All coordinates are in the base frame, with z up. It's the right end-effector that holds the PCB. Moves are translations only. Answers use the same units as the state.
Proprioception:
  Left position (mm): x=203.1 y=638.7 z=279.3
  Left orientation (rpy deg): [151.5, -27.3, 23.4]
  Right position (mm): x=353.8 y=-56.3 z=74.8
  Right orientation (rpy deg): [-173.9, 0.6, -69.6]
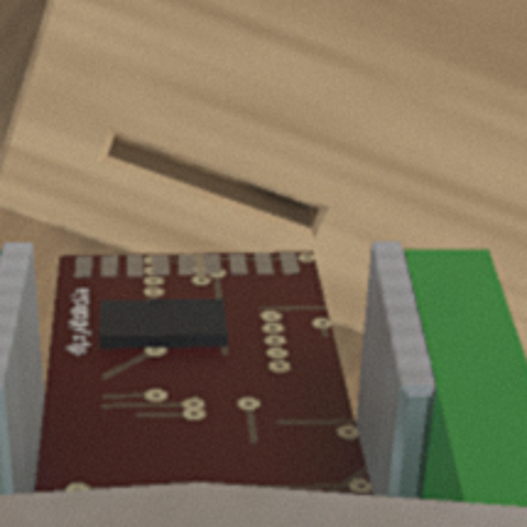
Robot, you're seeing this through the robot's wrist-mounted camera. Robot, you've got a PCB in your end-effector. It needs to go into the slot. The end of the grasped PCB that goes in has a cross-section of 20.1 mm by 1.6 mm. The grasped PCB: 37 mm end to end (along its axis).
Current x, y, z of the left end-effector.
x=203.1 y=638.7 z=279.3
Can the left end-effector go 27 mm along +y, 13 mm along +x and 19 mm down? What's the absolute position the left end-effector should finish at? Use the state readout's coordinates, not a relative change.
x=216.1 y=665.7 z=260.3
